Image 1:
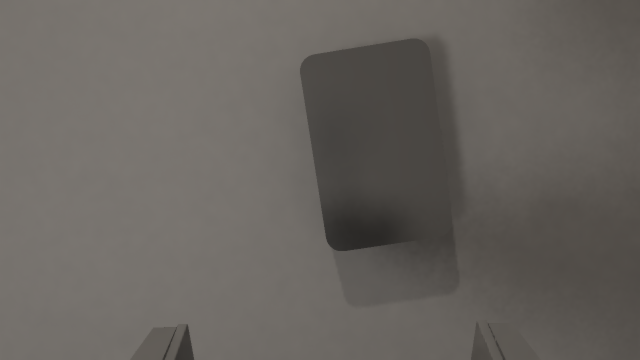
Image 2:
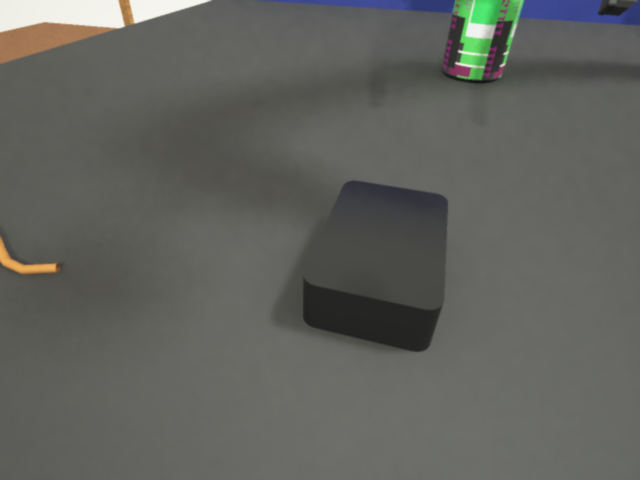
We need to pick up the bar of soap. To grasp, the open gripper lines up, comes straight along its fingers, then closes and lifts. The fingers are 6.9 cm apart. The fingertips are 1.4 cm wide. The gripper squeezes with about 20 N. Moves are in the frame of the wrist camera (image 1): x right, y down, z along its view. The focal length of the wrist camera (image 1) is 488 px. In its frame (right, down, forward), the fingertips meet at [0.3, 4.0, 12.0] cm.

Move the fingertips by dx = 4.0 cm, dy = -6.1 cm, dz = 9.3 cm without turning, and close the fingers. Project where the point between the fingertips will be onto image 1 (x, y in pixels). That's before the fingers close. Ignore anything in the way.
[417, 132]

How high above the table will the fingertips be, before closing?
0.9 cm

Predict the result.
A finger hits the bar of soap on the way in.

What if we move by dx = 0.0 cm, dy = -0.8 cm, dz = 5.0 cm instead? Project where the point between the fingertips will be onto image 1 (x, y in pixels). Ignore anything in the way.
[328, 271]

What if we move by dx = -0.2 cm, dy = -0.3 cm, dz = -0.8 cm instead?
[322, 342]

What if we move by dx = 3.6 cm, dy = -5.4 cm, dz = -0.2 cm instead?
[482, 120]

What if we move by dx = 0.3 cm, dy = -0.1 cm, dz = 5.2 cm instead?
[336, 291]

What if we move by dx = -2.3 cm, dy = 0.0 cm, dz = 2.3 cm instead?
[251, 315]

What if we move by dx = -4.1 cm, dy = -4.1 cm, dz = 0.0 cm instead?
[163, 175]
